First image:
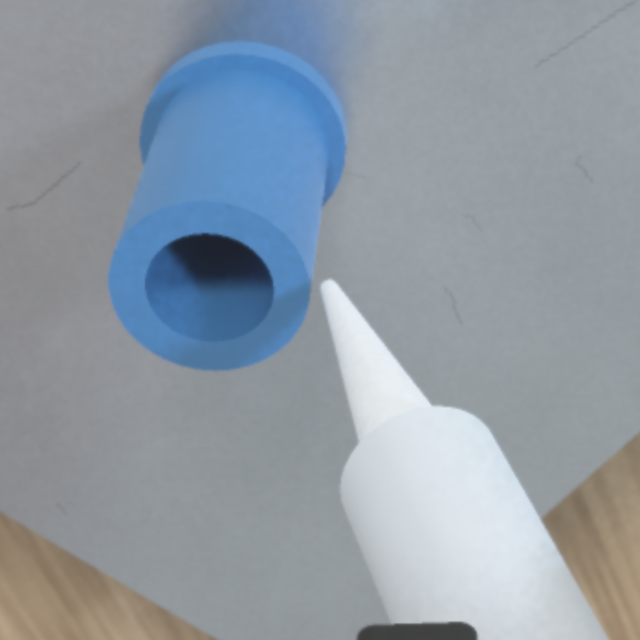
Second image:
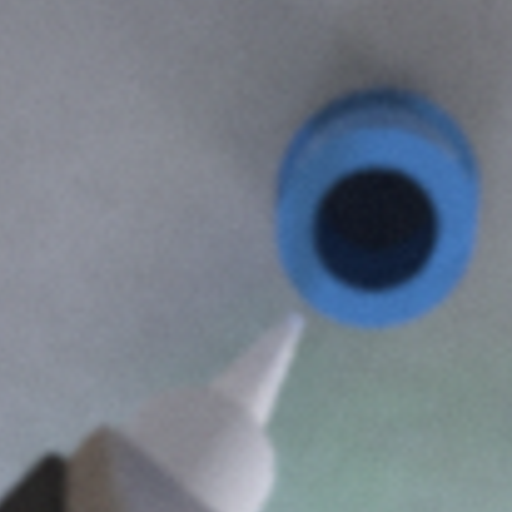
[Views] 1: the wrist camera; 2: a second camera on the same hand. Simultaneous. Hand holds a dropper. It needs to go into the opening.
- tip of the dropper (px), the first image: x=328, y=287
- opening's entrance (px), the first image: x=209, y=288
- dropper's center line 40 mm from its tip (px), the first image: x=450, y=537
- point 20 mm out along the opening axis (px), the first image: x=181, y=405
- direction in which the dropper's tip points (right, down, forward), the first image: [-0.35, -0.46, 0.82]
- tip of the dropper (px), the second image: x=294, y=321
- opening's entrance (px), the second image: x=375, y=229
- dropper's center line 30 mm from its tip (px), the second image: x=204, y=449
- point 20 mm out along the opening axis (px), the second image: x=373, y=259
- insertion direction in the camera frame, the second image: [0.16, -0.32, 0.93]
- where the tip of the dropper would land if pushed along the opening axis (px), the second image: x=295, y=318
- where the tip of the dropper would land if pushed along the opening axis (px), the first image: x=329, y=279
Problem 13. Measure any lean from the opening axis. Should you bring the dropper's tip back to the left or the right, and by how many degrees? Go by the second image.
The left, 12°
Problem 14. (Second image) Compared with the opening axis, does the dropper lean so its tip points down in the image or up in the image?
up
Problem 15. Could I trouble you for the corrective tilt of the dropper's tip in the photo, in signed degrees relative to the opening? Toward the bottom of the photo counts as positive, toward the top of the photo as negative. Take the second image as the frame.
+12°
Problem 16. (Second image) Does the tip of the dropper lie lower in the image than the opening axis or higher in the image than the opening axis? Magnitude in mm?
lower, 9 mm
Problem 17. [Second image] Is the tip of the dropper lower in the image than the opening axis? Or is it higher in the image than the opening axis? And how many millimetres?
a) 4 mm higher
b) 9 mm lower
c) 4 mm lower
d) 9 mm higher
b
